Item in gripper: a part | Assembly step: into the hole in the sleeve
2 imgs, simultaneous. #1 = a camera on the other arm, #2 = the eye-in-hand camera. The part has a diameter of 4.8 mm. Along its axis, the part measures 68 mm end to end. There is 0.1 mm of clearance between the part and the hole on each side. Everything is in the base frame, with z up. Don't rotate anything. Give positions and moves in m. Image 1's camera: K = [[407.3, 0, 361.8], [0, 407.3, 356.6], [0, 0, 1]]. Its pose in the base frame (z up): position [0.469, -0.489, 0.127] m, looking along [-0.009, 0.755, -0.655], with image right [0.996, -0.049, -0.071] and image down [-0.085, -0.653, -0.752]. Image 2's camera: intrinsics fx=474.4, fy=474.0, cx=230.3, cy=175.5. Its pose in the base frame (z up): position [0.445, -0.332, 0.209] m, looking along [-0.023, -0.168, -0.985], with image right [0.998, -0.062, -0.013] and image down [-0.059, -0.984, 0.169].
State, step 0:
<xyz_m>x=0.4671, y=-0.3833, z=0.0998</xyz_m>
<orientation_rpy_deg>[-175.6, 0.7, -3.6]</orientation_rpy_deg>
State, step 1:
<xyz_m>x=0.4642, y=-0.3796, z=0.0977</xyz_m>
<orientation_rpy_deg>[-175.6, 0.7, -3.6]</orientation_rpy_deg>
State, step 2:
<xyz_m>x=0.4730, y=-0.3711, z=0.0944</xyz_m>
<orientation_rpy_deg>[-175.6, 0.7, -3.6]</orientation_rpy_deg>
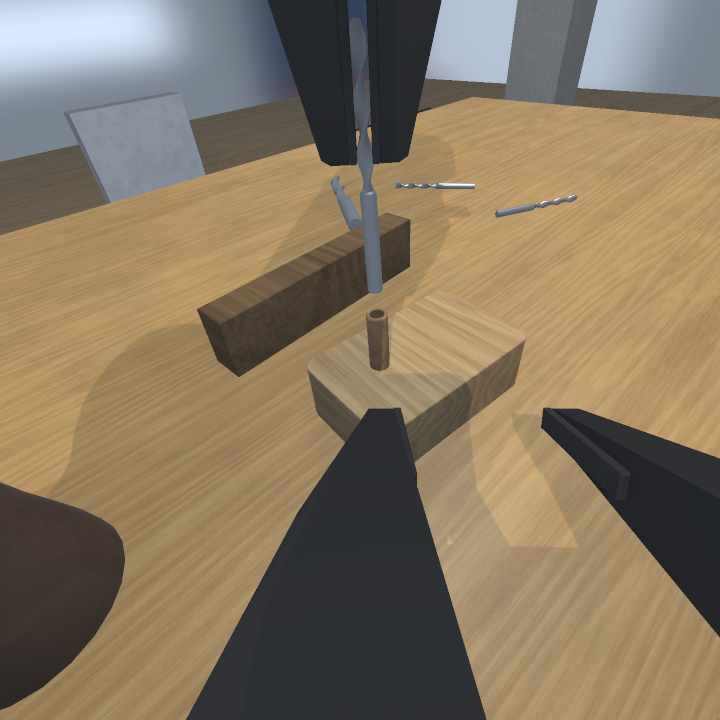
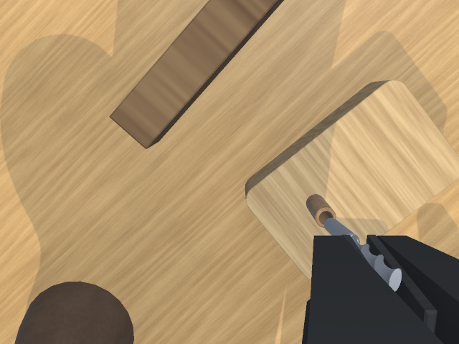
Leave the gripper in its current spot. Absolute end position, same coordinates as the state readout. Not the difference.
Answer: x=0.4730, y=-0.3711, z=0.0944
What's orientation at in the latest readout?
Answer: [-175.6, 0.7, -3.6]
